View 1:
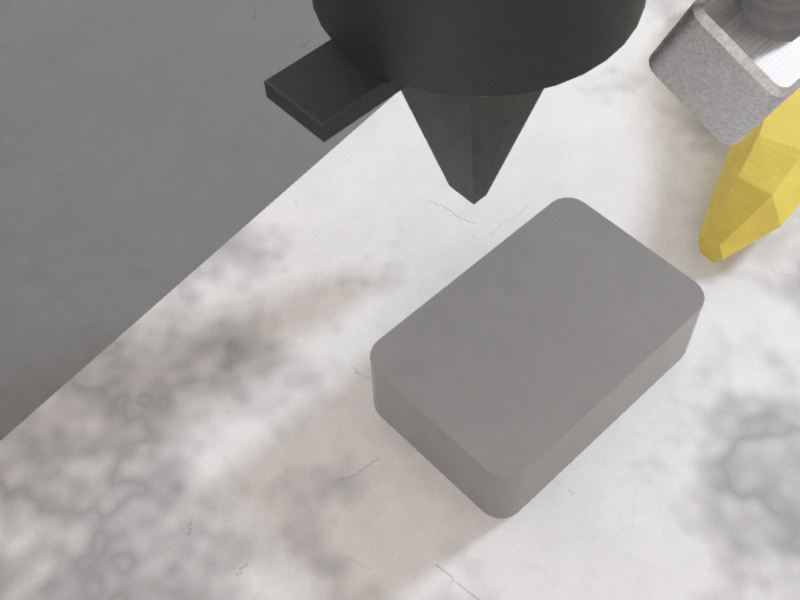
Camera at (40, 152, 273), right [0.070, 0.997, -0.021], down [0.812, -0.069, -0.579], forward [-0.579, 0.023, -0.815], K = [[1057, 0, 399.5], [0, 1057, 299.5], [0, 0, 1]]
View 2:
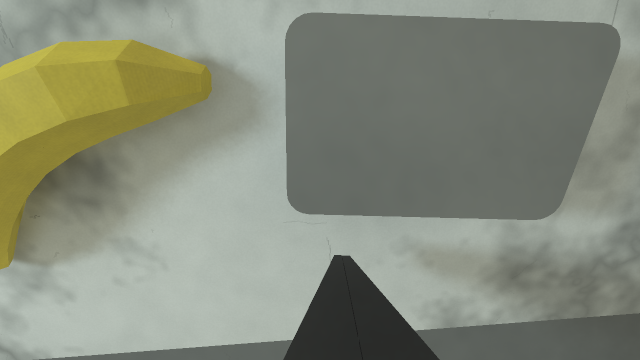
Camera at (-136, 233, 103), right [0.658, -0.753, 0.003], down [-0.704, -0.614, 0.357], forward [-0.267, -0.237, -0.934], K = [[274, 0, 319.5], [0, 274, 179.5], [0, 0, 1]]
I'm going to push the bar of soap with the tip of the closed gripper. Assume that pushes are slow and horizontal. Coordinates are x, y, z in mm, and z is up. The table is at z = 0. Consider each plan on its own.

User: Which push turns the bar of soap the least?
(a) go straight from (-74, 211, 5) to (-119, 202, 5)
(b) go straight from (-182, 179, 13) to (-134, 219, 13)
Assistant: (a)

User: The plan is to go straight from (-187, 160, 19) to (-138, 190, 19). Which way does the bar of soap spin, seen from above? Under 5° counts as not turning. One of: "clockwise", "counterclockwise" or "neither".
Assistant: neither

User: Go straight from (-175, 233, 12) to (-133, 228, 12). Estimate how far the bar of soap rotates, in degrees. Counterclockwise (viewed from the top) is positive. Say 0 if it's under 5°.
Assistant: -14

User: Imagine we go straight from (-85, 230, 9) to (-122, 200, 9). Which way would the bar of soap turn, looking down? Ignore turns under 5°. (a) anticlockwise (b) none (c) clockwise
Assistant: b

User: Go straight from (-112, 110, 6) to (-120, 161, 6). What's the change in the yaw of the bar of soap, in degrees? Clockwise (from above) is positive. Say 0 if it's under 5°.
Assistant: 0

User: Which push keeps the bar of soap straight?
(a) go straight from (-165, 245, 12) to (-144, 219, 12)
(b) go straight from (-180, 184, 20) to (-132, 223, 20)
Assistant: (a)

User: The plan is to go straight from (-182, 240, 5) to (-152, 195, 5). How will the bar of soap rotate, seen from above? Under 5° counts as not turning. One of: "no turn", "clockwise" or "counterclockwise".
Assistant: counterclockwise

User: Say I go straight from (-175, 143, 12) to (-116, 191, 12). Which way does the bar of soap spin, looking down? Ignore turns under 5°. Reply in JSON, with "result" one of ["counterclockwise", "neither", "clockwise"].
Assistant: {"result": "counterclockwise"}

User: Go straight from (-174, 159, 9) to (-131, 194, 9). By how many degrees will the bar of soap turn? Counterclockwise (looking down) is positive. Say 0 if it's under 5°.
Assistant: 0

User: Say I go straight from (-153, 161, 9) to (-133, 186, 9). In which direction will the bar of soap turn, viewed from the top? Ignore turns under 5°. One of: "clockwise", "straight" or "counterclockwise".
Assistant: straight

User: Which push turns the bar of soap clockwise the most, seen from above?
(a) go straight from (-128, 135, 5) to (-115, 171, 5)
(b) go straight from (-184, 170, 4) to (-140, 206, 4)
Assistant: (b)
